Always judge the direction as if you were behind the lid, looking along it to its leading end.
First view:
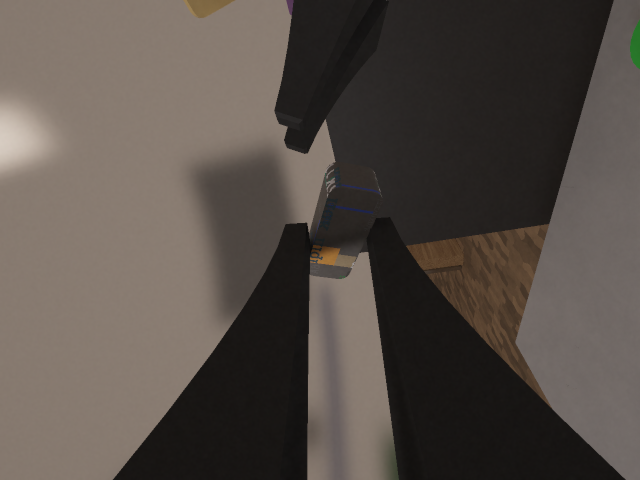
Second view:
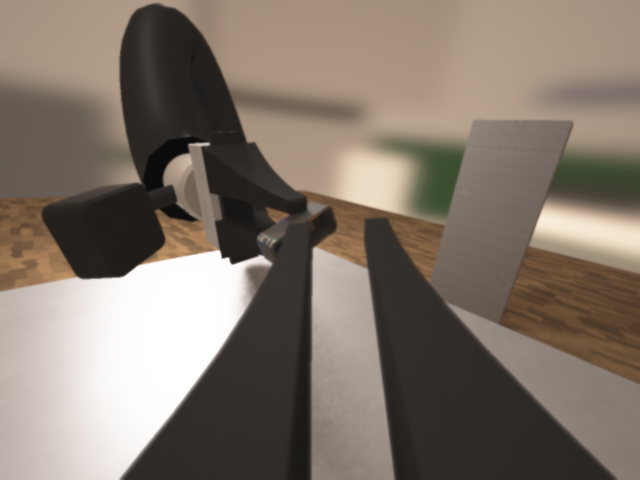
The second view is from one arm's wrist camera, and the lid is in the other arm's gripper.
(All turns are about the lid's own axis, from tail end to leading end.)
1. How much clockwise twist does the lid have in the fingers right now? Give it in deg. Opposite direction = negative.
17.6
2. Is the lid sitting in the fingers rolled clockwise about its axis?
yes
